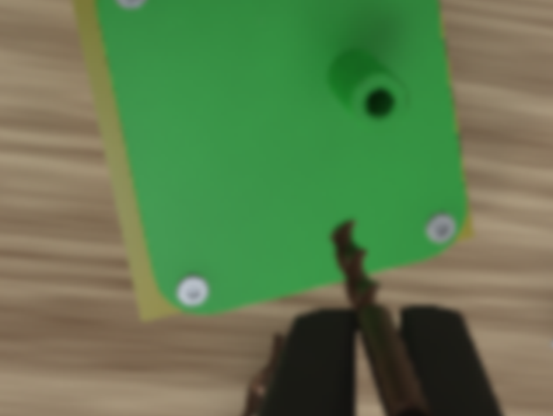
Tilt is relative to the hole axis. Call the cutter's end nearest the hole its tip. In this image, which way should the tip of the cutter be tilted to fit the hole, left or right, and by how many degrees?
Left, 6 degrees
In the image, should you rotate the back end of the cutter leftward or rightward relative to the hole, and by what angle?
Rightward, 6°
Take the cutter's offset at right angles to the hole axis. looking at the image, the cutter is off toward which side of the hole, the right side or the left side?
the left side
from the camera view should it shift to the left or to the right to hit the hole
to the right
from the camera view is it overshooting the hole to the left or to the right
to the left
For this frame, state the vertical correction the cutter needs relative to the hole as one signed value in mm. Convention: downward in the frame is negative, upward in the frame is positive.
+11.0 mm
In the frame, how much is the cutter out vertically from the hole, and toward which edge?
11.0 mm, toward the bottom edge
